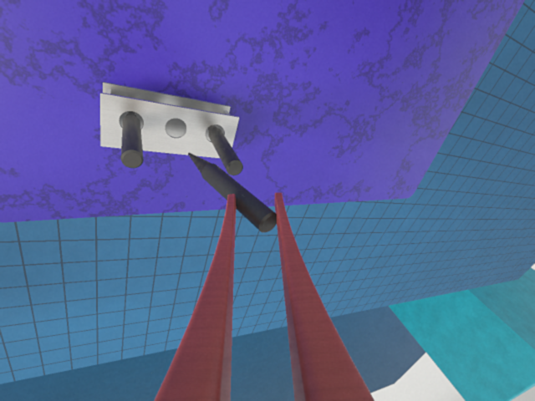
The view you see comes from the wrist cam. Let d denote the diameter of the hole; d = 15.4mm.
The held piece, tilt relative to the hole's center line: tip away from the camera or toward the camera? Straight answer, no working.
toward

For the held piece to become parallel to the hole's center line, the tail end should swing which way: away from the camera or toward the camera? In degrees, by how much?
3 degrees toward

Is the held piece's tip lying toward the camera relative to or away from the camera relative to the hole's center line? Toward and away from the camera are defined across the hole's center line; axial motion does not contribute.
away

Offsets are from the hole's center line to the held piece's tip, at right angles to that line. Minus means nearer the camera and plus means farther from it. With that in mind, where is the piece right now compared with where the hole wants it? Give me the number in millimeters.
+2.1 mm

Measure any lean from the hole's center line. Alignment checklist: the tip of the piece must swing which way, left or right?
right

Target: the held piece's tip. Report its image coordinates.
(189, 153)

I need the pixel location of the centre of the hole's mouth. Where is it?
(176, 128)

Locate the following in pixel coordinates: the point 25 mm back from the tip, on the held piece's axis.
(208, 170)

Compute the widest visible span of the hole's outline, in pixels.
22

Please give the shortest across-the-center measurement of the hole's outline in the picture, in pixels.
20

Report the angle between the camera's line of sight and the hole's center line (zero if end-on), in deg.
22

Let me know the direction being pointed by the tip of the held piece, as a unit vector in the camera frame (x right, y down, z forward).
[-0.62, -0.49, 0.61]

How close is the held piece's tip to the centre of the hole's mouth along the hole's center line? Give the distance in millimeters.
39.2 mm

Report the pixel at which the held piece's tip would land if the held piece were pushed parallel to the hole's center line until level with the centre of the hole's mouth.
(180, 130)
